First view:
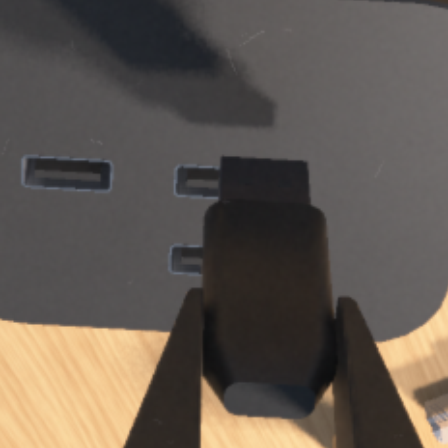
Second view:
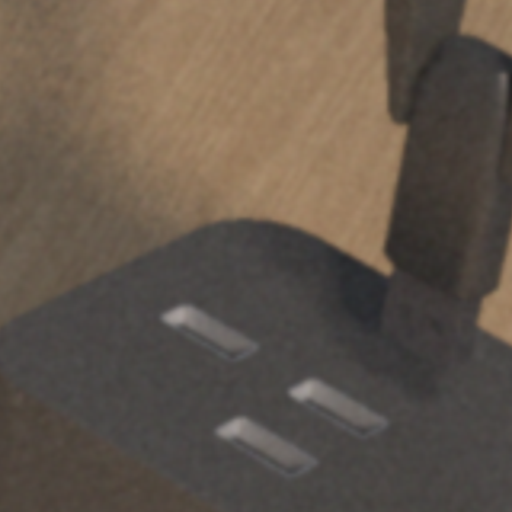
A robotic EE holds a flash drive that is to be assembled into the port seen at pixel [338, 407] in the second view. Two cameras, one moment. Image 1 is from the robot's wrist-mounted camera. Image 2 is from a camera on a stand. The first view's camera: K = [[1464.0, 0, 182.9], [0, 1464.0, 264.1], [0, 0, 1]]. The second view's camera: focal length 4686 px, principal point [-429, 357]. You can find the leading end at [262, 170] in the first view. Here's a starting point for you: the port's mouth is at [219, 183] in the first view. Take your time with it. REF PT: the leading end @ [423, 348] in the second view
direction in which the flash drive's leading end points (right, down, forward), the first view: [0.02, -0.64, 0.77]

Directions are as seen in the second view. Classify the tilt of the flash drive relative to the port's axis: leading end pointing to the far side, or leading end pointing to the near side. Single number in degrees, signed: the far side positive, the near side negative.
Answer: 0
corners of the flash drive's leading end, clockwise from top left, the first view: [220, 154], [308, 160], [304, 186], [218, 181]

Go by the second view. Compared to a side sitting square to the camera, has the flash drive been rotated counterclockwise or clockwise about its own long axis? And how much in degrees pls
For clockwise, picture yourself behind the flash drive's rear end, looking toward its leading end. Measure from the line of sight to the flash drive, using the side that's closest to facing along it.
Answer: clockwise, 32 degrees
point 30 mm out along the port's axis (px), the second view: [376, 215]

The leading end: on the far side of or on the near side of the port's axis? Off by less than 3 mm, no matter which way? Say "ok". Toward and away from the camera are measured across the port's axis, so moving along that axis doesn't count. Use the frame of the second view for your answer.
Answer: far side

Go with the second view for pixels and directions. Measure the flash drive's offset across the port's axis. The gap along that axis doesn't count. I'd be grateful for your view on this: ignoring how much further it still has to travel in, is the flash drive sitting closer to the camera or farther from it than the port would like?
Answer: farther
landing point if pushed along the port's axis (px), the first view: [261, 134]
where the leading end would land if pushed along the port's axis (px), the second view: [412, 403]
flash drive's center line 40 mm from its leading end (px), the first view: [268, 372]
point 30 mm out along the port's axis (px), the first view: [218, 319]
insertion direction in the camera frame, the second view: [-0.07, 0.83, 0.56]
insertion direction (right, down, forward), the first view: [0.02, -0.64, 0.77]
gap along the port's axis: 8.8 mm
